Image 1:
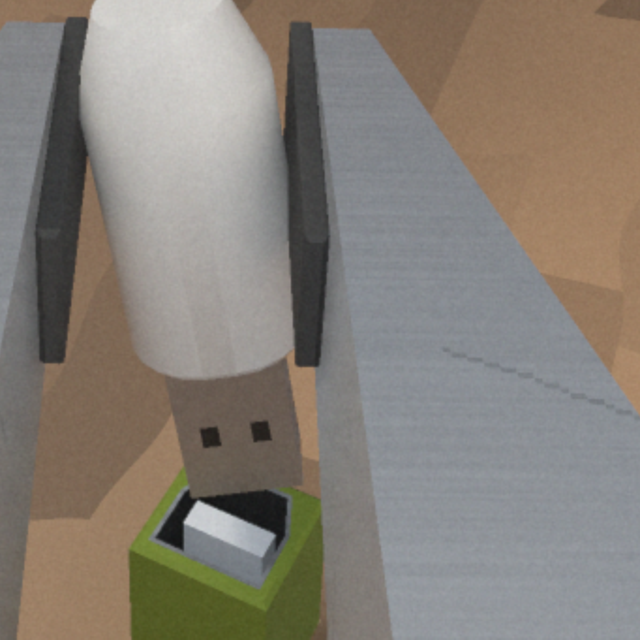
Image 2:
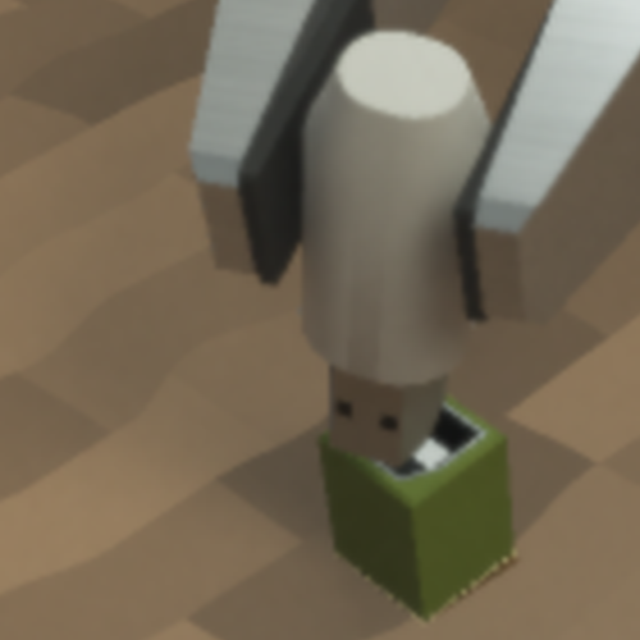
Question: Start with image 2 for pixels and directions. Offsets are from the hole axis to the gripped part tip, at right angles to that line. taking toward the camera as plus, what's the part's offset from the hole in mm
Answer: +2.0 mm

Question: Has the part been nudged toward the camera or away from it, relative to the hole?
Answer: Toward it

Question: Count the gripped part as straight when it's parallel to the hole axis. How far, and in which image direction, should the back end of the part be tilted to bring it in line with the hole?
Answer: 6° to the left

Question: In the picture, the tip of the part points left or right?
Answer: left

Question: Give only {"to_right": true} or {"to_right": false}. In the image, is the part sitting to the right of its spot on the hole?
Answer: {"to_right": false}

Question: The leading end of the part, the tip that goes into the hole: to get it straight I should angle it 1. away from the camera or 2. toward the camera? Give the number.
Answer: 2

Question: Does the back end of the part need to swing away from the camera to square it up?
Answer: Yes

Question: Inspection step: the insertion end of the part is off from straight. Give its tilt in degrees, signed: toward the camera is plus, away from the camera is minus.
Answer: -9°

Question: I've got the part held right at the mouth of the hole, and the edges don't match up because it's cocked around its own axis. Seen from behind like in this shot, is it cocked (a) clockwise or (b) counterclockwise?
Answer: b

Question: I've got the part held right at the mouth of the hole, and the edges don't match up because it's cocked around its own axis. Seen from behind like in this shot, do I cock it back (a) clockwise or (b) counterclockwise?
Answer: a
